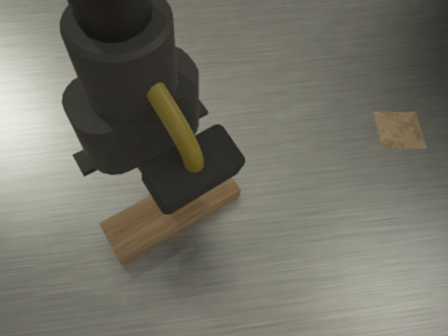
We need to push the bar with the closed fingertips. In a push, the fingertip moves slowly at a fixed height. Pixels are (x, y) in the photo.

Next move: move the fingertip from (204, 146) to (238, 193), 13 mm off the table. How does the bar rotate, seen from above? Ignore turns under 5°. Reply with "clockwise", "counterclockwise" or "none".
clockwise

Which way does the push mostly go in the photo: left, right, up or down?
down
